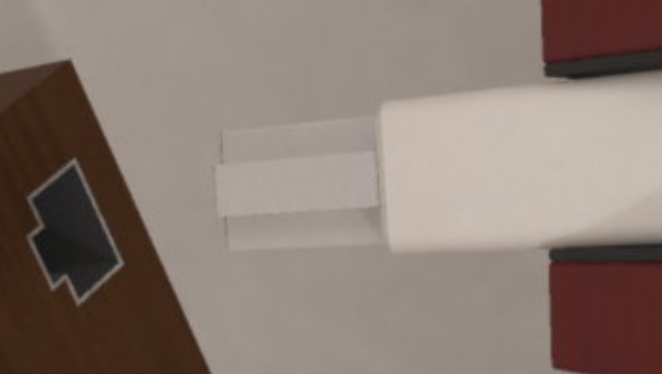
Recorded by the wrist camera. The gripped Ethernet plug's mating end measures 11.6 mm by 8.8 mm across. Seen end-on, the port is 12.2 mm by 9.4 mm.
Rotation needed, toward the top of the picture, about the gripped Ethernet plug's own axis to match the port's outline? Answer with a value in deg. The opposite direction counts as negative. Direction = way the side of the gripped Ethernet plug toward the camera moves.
-30
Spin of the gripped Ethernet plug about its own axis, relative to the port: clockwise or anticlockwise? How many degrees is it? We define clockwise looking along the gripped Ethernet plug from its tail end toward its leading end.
30° clockwise
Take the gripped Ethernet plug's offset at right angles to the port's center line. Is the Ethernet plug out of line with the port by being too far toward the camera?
No
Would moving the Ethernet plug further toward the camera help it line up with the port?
Yes
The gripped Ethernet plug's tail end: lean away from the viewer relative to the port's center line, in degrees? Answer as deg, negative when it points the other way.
18
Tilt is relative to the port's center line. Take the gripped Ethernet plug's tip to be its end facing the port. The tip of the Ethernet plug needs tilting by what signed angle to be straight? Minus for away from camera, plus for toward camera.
-18°
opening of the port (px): [76, 231]
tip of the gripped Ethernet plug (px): [234, 191]
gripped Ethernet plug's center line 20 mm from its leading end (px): [457, 175]
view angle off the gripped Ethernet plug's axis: 70°
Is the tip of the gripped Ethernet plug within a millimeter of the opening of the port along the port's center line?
no
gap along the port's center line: 13 mm
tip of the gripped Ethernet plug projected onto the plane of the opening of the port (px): [135, 198]
